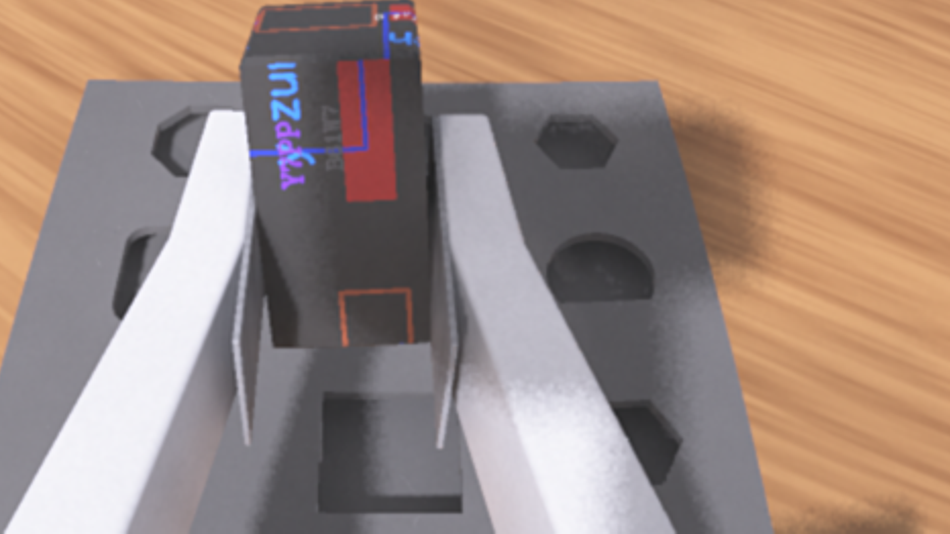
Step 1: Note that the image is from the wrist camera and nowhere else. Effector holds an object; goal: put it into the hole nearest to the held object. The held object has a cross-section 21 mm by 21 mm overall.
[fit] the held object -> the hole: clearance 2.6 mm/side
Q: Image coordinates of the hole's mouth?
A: [390, 451]
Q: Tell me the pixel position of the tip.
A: [353, 305]
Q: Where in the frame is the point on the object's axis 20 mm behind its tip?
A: [344, 182]
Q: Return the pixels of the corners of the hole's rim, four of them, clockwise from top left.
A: [323, 391], [457, 391], [463, 513], [317, 512]
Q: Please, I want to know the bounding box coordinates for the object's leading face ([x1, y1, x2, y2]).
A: [279, 265, 425, 348]
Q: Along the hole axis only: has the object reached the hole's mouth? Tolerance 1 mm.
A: No
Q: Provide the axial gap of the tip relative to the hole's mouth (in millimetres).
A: 54.7
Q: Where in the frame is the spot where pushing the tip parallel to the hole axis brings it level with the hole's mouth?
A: [358, 468]
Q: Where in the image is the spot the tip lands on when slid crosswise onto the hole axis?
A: [394, 285]
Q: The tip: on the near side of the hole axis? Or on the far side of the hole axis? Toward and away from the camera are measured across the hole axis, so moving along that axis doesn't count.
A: Near side
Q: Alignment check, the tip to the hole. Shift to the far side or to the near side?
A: Far side
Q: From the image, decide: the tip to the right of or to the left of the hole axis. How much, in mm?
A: 5.8 mm left
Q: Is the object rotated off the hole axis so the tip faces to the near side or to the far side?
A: Near side
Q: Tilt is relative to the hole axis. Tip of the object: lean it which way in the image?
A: Left
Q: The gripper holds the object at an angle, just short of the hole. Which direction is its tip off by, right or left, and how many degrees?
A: Right, 3 degrees
